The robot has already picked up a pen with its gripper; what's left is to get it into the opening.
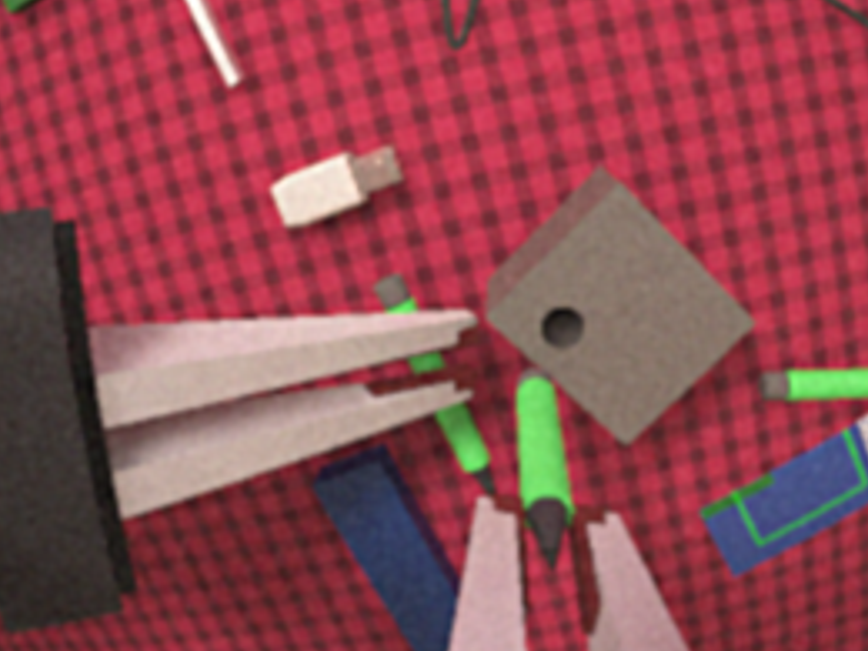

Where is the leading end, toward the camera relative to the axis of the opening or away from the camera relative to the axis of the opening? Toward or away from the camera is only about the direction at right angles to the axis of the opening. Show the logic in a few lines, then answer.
Leading end at (535, 384), opening at (562, 327)
Gap along the axis ≈ 0.2 mm
Pushed straight in, it lands at (535, 383)
Its miss has a component of 50.9 px away from the camera
Scale that way ≈ 3.15 px/mm
Offset = 50.9 / 3.15 = 16.2 mm
=> Away

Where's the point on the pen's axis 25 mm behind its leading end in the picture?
(538, 417)

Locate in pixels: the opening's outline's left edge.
(540, 331)

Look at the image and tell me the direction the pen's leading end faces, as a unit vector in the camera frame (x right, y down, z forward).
[-0.01, -0.25, 0.97]

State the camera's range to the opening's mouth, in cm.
23.1 cm

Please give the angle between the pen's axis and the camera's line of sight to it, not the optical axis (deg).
21

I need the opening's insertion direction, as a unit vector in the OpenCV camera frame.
[-0.01, -0.26, 0.97]
